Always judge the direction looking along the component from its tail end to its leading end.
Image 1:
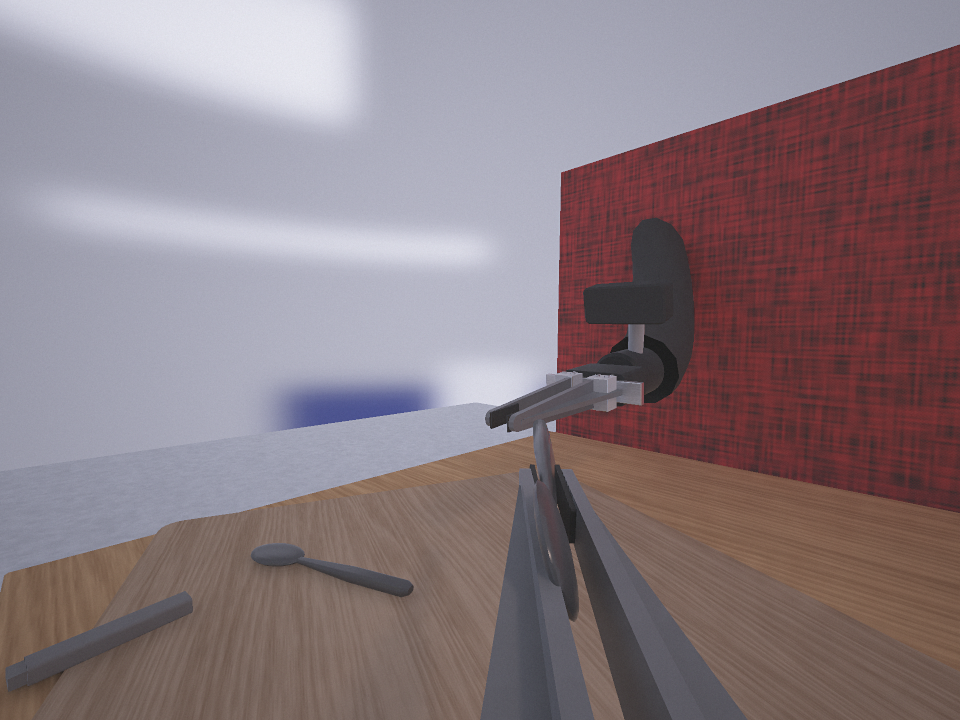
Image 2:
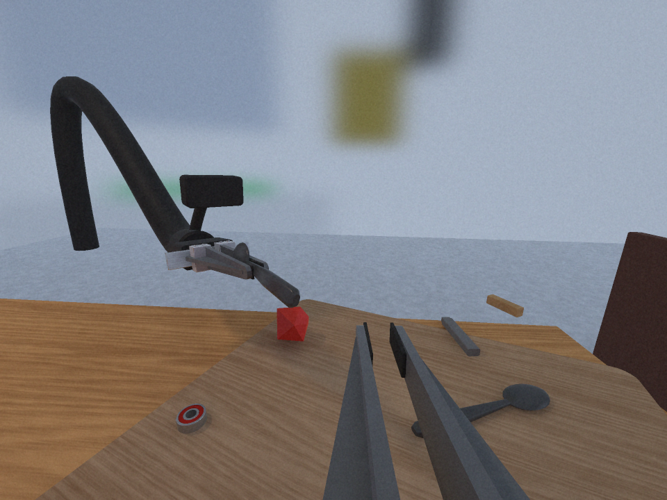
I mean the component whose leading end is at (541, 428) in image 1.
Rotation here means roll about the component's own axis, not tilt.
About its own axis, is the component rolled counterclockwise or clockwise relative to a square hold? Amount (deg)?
counterclockwise, 20°

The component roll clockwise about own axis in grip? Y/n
no
